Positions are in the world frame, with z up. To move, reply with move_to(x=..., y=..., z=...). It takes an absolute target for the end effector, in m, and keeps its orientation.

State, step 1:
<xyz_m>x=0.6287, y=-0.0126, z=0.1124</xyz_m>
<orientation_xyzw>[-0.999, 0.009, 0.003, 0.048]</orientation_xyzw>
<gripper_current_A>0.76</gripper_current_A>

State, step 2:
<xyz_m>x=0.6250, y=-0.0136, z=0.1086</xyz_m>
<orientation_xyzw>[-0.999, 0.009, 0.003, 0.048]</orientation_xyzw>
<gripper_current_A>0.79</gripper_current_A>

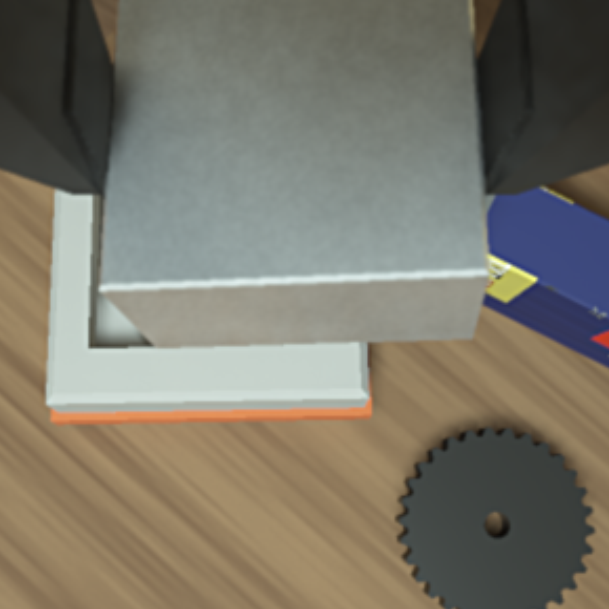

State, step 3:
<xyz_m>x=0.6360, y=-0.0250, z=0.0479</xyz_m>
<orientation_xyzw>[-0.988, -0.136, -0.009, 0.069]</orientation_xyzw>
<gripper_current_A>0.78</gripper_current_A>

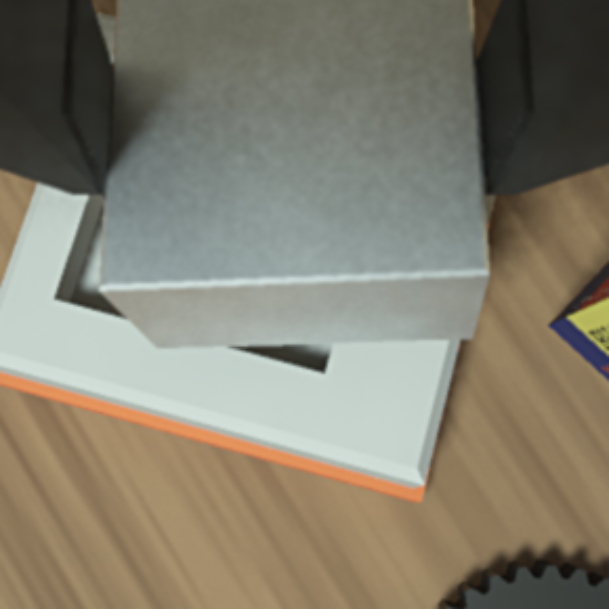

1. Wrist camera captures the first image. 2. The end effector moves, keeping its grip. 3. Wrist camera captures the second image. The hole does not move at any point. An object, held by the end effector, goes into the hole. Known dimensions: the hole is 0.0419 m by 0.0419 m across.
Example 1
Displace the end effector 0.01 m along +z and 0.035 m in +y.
move_to(x=0.6360, y=0.0100, z=0.0579)
